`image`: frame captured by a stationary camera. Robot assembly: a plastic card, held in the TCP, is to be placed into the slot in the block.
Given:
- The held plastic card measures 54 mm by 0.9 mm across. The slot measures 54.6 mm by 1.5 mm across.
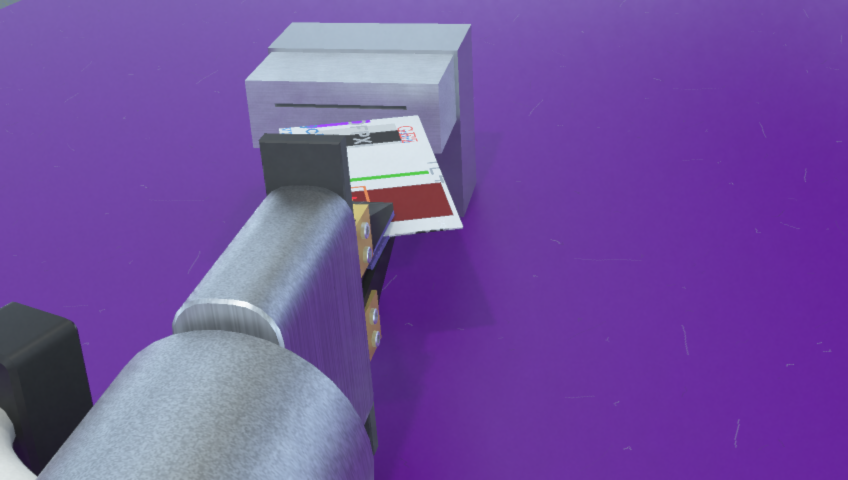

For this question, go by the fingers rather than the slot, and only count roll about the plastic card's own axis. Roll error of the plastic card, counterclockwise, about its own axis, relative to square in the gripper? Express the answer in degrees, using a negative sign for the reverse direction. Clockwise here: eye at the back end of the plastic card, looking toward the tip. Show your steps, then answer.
Across its tip, its midline runs from (282, 129) to (414, 116)
Square in the fingers, that would run from (282, 131) to (414, 114)
So it's rolled about 2° clockwise
Answer: -2
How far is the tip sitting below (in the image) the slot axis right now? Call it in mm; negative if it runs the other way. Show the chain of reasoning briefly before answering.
Tip at (349, 122), slot at (340, 106)
Gap along the axis ≈ 17.8 mm
Pushed straight in, it lands at (360, 106)
Its miss has a component of 1.8 px up in the image
Scale that way ≈ 2.35 px/mm
Offset = 1.8 / 2.35 = 0.8 mm
Answer: -0.8
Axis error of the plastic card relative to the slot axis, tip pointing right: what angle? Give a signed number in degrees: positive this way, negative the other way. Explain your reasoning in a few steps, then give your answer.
Tip at (349, 122)
50 mm back along its center line: (366, 184)
If it were straight, that would be at (313, 176)
The difference has a component of 50.0 px right
At about 2.79 px/mm, that's 50.0 / 2.79 = 17.9 mm
Its back end leans asin(17.9 / 50) = 21° that way, so its tip points left
Answer: -21
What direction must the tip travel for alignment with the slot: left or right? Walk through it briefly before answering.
Tip at (349, 122), slot at (340, 106)
Gap along the axis ≈ 17.8 mm
Pushed straight in, it lands at (360, 106)
Its miss has a component of 20.1 px right
Scale that way ≈ 2.44 px/mm
Offset = 20.1 / 2.44 = 8.2 mm
Answer: left
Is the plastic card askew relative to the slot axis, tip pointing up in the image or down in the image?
up
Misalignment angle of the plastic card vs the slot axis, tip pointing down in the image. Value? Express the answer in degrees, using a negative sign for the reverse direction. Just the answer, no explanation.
-4
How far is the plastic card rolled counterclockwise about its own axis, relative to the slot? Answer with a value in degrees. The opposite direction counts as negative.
-2
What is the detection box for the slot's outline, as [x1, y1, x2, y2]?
[276, 103, 404, 109]
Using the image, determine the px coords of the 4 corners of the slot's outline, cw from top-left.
(276, 103), (404, 106), (404, 109), (277, 106)
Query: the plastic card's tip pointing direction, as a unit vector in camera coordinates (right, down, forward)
[-0.18, -0.52, 0.84]
